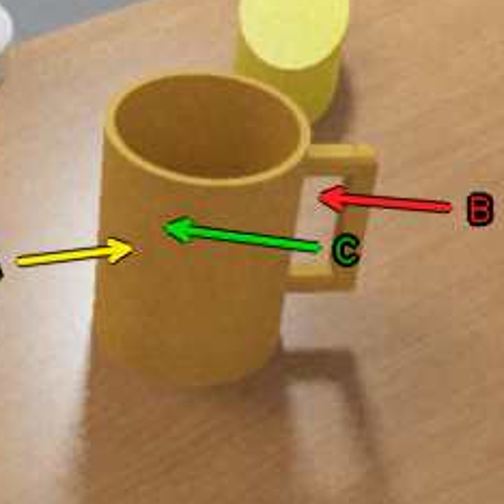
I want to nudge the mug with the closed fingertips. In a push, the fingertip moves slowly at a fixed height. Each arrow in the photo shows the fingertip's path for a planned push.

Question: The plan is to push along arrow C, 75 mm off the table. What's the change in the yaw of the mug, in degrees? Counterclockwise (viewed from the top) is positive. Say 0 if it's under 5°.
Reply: -27
